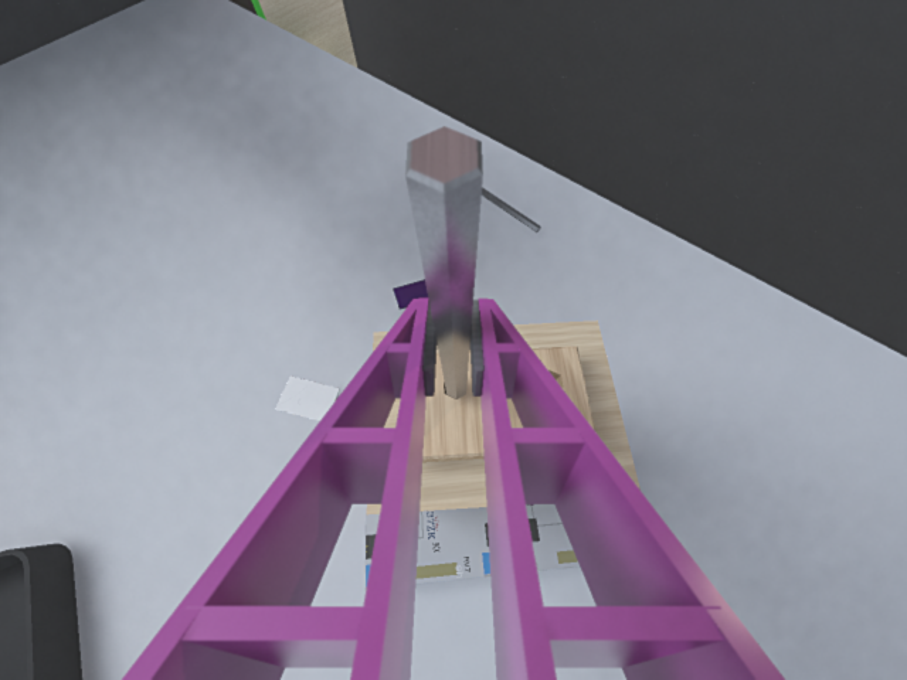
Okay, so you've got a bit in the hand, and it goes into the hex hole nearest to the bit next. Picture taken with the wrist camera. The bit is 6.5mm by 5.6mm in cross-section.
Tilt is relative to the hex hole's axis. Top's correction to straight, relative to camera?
3° away from the camera.

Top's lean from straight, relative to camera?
3° toward the camera.

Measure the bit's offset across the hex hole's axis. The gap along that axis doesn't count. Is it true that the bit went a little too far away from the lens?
No

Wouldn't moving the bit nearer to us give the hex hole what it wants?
No
